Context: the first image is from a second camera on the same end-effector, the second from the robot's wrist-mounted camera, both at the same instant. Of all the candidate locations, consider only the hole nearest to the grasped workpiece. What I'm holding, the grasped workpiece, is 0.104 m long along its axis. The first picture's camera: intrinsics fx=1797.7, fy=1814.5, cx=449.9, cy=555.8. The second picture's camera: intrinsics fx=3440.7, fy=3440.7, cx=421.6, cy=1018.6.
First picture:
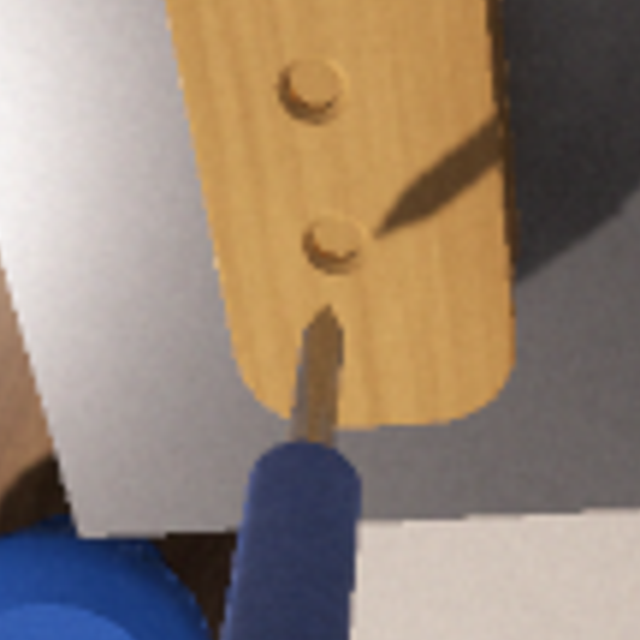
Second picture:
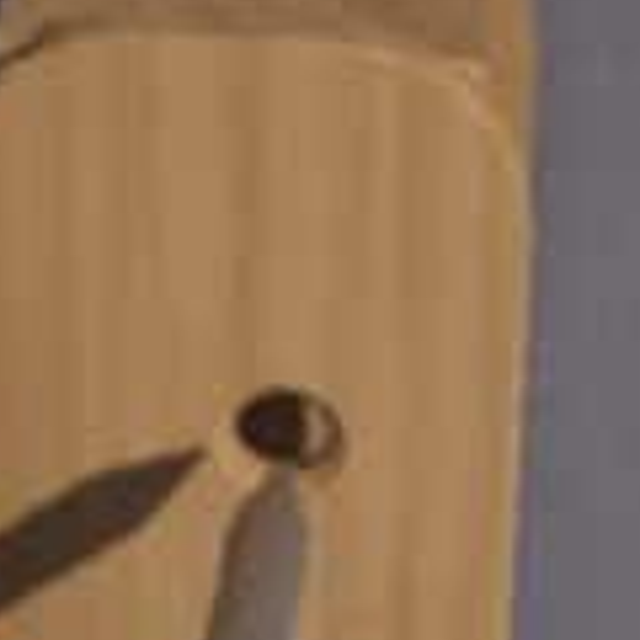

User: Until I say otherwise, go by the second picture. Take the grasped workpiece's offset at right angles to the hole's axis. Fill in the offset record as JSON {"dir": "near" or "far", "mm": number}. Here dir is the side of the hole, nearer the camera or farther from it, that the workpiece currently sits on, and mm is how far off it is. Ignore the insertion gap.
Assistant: {"dir": "near", "mm": 3.8}
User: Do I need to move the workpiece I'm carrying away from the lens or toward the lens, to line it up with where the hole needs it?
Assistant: I need to move it away from the lens.
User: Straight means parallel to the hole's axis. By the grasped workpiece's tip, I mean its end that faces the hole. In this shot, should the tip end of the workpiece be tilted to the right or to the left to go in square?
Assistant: It should be tilted to the left.
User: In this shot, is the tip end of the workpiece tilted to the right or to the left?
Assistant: It's tilted to the right.
